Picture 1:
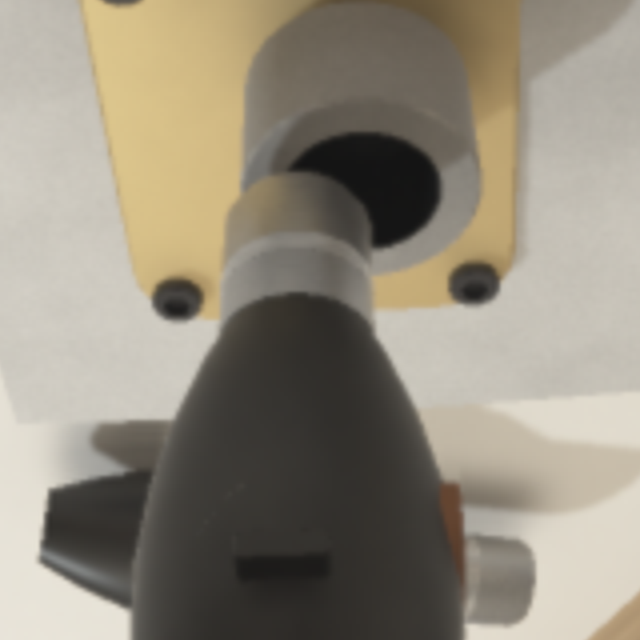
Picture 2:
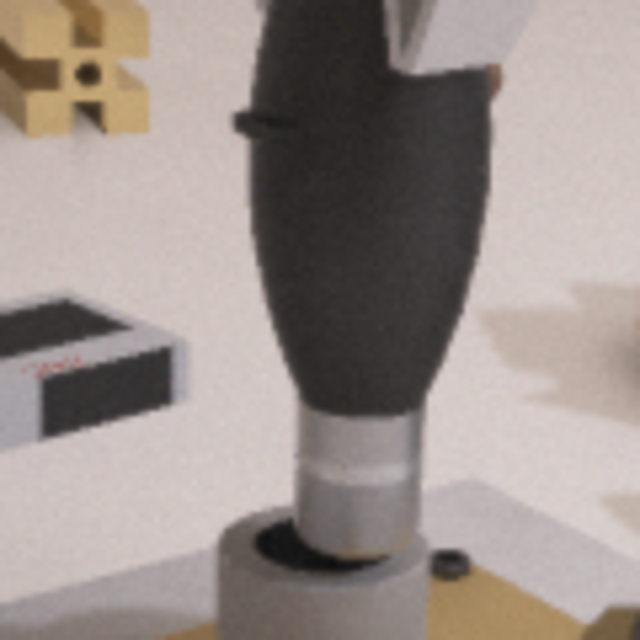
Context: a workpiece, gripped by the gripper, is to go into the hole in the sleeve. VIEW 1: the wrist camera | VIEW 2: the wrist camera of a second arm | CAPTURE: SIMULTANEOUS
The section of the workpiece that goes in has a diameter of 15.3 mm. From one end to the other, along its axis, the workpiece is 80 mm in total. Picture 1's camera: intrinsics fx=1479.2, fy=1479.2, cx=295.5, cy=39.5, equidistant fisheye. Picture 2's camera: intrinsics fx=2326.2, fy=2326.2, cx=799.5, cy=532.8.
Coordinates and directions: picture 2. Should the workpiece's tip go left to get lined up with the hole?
Yes
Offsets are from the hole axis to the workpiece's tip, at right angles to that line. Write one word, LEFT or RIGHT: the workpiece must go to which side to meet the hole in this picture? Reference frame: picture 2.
LEFT
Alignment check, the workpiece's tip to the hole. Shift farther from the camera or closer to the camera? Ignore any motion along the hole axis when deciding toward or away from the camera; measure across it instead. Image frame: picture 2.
Farther
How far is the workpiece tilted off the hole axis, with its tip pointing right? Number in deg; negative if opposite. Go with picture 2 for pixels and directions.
0
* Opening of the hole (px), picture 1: (361, 193)
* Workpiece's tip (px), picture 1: (296, 219)
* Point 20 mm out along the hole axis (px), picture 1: (368, 329)
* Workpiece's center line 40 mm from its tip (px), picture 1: (297, 531)
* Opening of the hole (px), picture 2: (324, 543)
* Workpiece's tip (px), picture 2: (356, 534)
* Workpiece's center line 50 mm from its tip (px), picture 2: (370, 135)
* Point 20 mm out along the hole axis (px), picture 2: (328, 394)
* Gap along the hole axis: 4 mm
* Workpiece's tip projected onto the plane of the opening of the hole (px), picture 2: (355, 564)
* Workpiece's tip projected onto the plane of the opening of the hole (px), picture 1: (296, 194)
